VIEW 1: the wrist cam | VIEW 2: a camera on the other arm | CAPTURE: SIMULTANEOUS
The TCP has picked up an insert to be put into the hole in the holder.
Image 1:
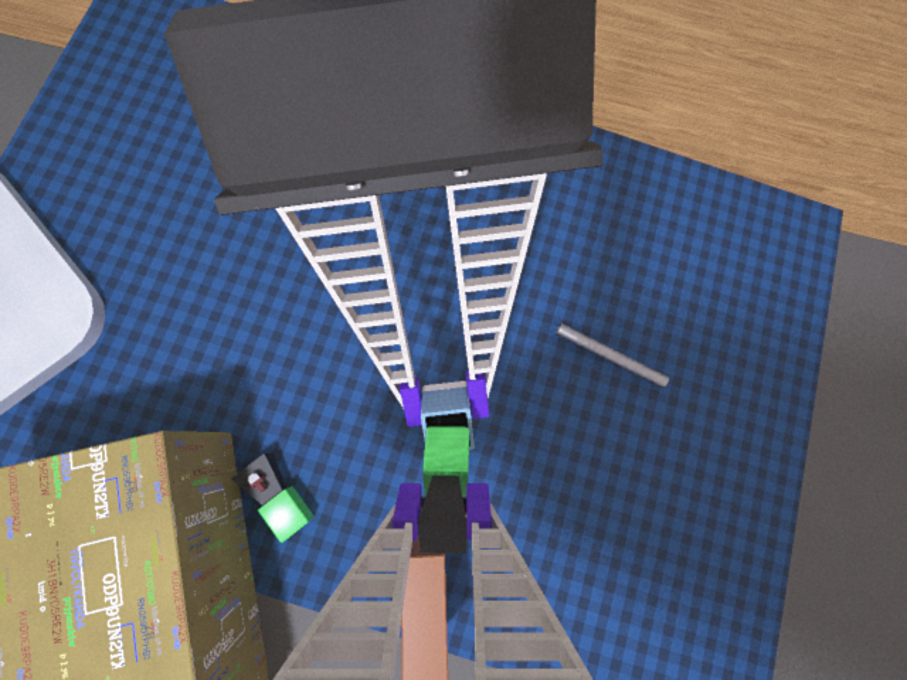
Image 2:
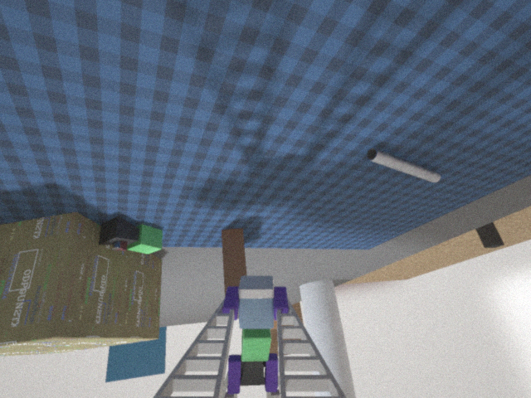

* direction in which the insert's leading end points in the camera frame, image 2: [0.10, -0.90, -0.42]
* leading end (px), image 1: [448, 439]

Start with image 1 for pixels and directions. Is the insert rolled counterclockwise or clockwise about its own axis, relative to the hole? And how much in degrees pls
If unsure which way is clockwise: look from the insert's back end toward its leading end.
clockwise, 6°
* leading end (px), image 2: [256, 326]
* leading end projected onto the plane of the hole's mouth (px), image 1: [448, 432]
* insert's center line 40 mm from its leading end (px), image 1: [443, 534]

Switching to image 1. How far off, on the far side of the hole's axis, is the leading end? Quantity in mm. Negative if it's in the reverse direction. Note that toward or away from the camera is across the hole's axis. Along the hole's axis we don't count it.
0
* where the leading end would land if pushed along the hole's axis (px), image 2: [256, 319]
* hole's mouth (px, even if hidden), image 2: [256, 319]
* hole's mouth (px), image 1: [448, 432]
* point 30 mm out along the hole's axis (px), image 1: [449, 479]
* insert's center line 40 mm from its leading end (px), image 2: [252, 368]

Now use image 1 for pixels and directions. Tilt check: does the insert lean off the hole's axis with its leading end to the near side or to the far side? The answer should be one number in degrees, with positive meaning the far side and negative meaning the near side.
-19

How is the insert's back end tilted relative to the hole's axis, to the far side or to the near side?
far side

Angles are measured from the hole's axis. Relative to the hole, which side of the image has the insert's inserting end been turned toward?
Right

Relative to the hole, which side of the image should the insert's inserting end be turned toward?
Left
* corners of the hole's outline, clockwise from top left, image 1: [424, 416], [466, 411], [470, 447], [430, 451]
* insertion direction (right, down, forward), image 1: [-0.04, -0.38, 0.92]
